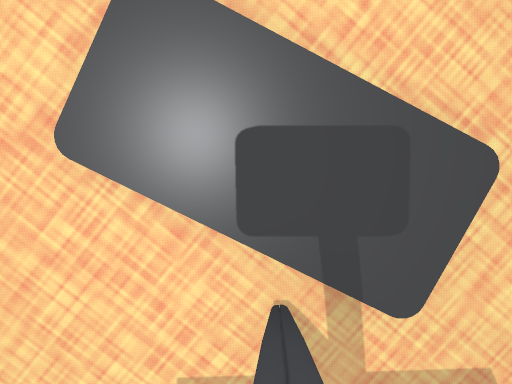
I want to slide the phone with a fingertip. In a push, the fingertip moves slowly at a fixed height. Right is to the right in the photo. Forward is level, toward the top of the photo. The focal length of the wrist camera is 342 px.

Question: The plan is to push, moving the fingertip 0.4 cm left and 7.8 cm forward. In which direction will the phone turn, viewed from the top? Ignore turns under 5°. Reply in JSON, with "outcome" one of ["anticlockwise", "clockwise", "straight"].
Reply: {"outcome": "straight"}

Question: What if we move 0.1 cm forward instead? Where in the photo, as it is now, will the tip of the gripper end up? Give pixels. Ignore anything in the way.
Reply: (279, 306)
